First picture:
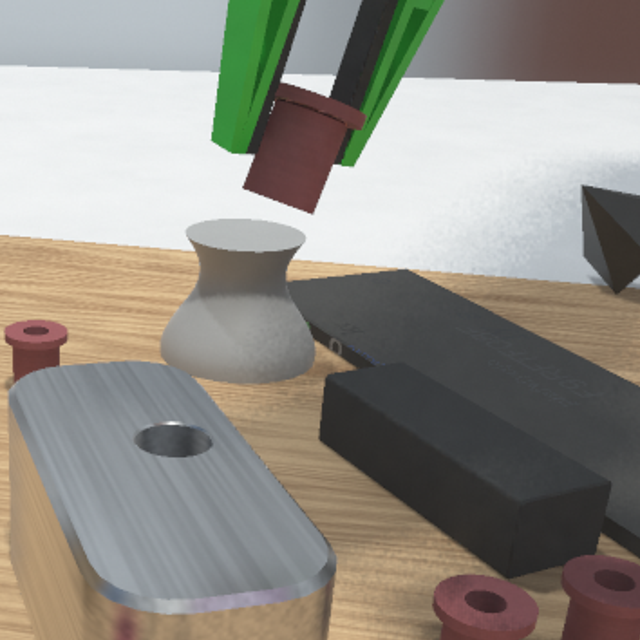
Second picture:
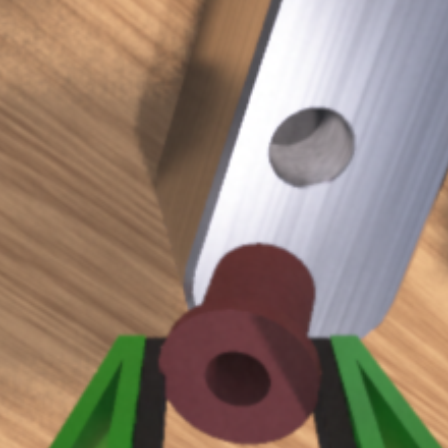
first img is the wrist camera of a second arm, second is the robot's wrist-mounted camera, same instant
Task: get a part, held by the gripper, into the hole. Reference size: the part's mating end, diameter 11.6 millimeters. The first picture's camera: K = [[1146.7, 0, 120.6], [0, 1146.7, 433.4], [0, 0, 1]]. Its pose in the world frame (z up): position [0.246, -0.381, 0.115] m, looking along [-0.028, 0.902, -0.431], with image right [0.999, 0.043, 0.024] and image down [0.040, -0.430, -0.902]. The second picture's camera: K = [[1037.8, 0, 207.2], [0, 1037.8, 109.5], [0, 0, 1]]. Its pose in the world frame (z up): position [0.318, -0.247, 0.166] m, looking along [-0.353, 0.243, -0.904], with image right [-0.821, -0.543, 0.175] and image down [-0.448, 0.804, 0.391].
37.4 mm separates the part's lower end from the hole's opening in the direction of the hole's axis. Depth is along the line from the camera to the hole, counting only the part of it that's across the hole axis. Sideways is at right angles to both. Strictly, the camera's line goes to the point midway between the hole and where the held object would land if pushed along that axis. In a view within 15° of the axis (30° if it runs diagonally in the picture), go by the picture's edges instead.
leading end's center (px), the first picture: (277, 201)
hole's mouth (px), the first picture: (173, 439)
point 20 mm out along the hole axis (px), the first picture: (179, 322)
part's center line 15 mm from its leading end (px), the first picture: (314, 105)
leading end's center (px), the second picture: (263, 288)
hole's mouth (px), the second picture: (312, 148)
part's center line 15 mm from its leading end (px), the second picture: (239, 372)
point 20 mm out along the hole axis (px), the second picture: (353, 214)
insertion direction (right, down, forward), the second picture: [-0.18, -0.39, 0.90]
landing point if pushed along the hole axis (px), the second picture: (204, 145)
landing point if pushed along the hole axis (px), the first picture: (258, 423)

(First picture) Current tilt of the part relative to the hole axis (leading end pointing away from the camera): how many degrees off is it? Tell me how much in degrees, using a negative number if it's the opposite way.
-13

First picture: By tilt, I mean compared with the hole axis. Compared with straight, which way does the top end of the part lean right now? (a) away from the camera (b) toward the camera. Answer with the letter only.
a

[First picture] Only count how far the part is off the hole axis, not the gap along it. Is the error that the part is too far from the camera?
Yes

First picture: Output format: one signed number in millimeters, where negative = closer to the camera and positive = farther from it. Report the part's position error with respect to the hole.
8

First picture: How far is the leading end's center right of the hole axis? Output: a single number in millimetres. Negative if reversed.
14

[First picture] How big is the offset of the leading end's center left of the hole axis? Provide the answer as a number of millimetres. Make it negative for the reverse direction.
-14

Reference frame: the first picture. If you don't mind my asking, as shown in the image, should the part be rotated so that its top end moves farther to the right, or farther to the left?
Its top end should move 17° farther to the left.
